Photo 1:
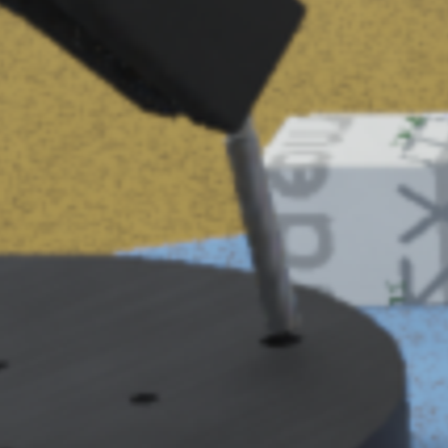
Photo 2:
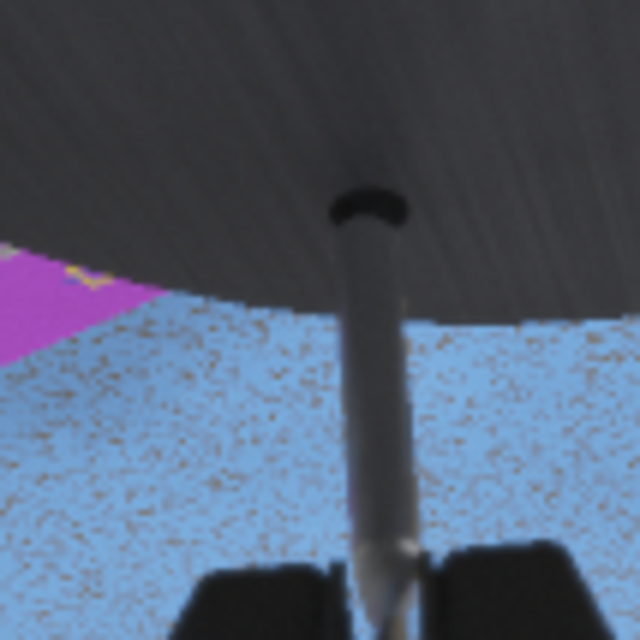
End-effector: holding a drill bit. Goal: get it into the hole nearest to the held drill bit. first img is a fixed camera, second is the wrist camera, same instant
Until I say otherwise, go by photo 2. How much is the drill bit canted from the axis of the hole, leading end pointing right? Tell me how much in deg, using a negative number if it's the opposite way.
0
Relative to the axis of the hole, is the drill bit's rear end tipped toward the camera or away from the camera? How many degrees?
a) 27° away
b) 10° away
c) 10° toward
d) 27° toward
c
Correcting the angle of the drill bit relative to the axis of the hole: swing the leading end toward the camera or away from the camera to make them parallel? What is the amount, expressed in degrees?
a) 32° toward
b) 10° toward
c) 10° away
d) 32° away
b
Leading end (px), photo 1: (284, 328)
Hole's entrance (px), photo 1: (281, 340)
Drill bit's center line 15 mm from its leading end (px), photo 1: (262, 232)
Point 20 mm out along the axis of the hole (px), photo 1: (270, 204)
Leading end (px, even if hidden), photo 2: (364, 235)
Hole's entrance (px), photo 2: (369, 212)
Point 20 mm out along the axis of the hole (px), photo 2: (388, 443)
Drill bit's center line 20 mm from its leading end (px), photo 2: (379, 443)
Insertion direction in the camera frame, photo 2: [-0.10, -0.92, 0.37]
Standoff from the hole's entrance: 1.8 mm
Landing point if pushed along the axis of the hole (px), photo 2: (362, 215)
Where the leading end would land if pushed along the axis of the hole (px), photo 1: (285, 340)
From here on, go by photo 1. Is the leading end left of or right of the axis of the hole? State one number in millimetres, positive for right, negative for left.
+0.6
